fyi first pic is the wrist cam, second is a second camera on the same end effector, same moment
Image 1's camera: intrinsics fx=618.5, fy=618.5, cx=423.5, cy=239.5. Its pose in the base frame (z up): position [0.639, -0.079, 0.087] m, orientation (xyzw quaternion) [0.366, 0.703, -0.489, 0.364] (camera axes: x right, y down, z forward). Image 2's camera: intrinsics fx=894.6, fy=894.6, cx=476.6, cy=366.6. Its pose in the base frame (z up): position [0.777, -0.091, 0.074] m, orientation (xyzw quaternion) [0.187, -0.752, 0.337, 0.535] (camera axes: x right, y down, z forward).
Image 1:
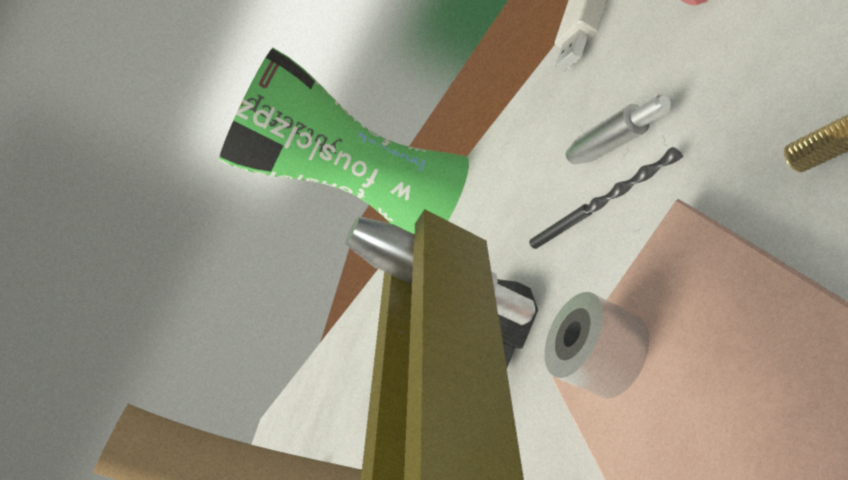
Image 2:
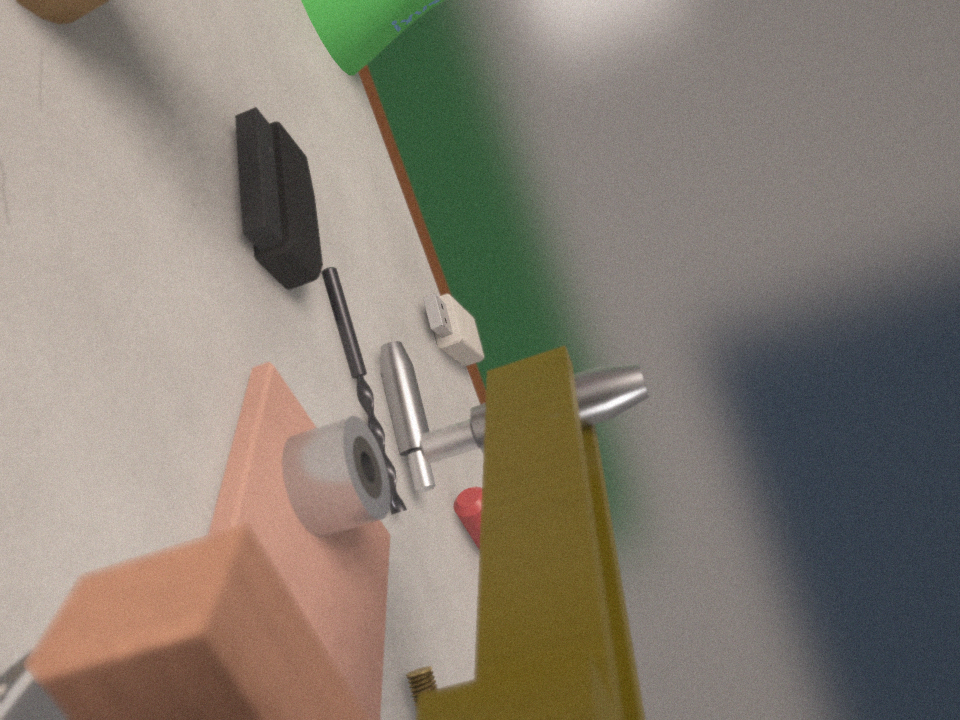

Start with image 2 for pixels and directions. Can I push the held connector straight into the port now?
Yes. It's lined up and straight, so push it straight in.
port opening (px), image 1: (572, 333)
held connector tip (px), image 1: (529, 313)
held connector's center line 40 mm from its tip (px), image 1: (357, 233)
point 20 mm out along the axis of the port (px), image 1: (493, 296)
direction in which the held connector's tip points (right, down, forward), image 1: [0.87, 0.42, 0.26]
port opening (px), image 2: (367, 467)
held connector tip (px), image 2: (423, 449)
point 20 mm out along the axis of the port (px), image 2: (469, 435)
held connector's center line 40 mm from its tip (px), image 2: (637, 382)
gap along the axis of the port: 11.0 mm
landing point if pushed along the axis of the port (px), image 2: (367, 467)
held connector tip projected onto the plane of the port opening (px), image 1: (572, 334)
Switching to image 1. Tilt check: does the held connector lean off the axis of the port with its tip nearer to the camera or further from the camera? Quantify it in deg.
nearer, 0.1 deg
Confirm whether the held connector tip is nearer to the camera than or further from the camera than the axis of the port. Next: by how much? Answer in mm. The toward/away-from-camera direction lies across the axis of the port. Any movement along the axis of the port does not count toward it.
0.0 mm
